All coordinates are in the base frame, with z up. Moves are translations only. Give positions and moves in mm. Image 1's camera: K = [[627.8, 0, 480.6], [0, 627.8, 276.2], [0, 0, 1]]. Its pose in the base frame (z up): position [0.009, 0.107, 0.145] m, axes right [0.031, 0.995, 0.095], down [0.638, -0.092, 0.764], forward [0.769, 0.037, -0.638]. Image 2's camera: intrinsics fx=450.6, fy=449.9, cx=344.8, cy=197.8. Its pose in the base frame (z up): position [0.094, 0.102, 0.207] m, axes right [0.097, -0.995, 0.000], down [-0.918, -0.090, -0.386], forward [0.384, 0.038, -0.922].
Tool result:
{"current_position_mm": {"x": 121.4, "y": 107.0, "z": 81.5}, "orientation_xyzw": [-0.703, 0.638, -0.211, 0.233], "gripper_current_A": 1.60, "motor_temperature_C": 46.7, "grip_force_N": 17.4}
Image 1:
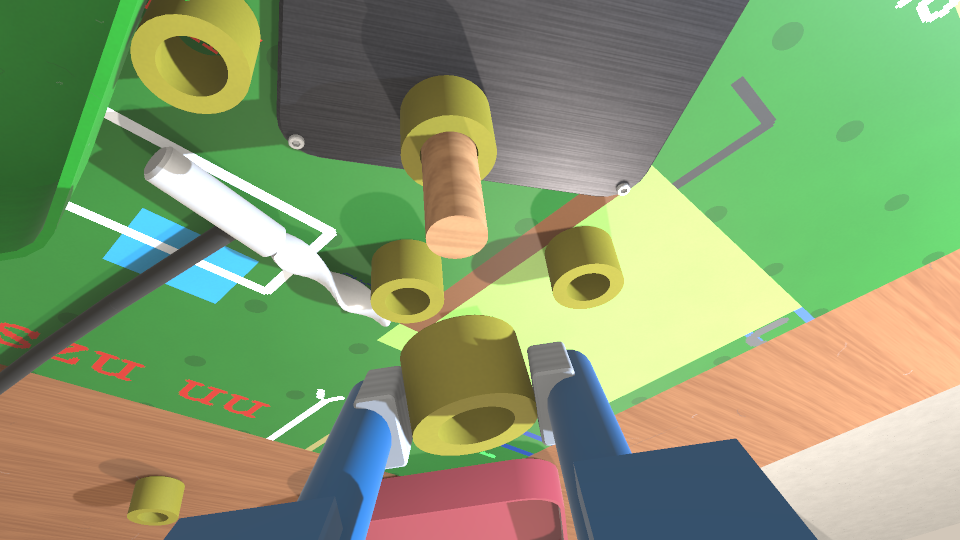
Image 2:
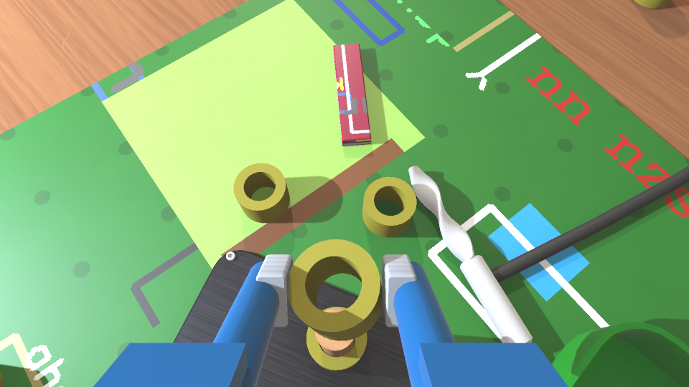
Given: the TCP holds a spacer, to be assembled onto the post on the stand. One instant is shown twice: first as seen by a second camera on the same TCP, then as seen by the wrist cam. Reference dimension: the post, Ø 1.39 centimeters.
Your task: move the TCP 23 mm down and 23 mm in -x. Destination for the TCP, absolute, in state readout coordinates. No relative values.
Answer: {"x": 98.4, "y": 107.0, "z": 58.5}

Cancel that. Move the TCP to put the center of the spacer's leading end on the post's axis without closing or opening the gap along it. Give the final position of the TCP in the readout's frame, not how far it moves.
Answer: {"x": 115.3, "y": 108.8, "z": 81.5}
